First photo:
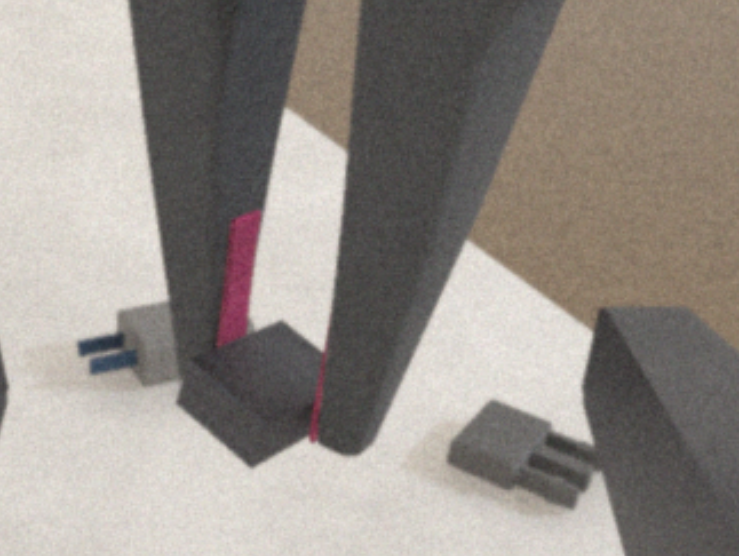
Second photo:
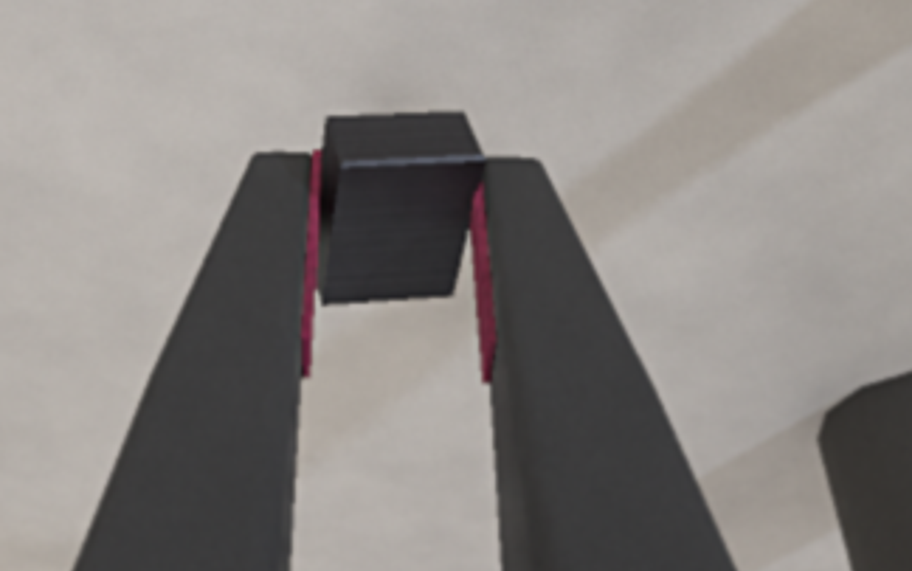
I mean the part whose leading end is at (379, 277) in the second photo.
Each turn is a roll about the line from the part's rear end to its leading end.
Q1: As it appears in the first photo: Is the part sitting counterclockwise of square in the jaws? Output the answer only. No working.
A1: No

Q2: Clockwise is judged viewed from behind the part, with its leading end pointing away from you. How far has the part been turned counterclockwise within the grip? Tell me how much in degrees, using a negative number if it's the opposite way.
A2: +13
